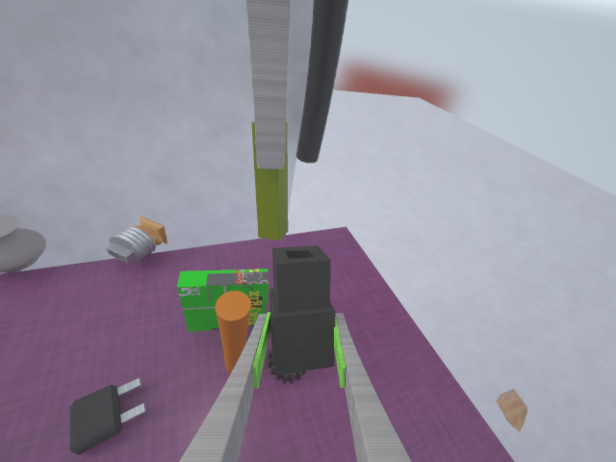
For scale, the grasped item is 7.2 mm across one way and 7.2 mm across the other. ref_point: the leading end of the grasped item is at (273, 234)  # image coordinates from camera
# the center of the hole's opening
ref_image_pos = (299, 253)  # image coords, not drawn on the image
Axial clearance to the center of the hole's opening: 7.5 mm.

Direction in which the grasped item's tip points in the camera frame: [-0.02, 0.91, 0.41]
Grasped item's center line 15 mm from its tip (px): (272, 187)

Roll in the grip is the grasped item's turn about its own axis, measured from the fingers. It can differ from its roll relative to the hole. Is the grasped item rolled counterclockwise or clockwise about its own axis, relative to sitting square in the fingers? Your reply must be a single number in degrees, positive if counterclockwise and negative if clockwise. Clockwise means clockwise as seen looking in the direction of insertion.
-25.6

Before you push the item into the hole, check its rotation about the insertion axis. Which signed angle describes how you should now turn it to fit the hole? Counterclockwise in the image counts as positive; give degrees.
+28.6°

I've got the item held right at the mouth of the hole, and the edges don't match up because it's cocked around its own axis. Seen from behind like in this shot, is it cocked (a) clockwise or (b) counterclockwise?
a
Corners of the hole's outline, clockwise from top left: (285, 250), (309, 249), (314, 256), (288, 258)
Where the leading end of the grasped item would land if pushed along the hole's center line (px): (274, 257)

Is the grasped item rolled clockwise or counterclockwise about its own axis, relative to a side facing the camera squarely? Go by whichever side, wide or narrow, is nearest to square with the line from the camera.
Clockwise
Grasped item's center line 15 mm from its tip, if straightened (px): (272, 185)

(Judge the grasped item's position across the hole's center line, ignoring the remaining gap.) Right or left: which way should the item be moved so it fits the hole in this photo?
right
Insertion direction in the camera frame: [0.00, 0.97, 0.23]

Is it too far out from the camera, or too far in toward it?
Too far in toward the camera, 3.0 mm.

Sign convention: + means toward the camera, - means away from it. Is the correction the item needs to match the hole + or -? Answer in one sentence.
The correction is -.

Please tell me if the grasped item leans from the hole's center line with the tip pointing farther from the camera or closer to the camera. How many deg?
Farther, 11.1°
